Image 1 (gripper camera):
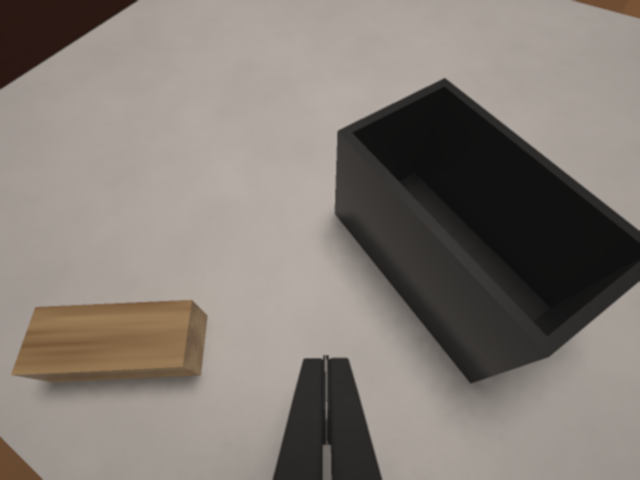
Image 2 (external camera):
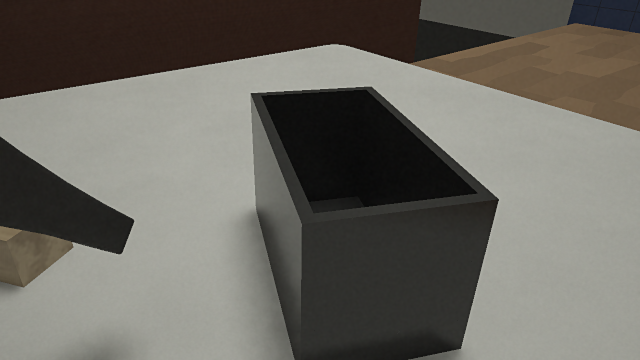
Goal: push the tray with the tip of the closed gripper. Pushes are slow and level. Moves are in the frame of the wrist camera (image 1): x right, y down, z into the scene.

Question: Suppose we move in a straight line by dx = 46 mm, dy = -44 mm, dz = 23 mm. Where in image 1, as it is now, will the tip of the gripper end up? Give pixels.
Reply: (446, 233)

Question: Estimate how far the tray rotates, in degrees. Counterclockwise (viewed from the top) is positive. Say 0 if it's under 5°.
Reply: 0

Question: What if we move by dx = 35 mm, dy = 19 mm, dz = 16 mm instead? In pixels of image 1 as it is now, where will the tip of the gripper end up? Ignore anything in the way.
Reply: (423, 406)

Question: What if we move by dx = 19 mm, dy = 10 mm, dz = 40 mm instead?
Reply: (368, 359)
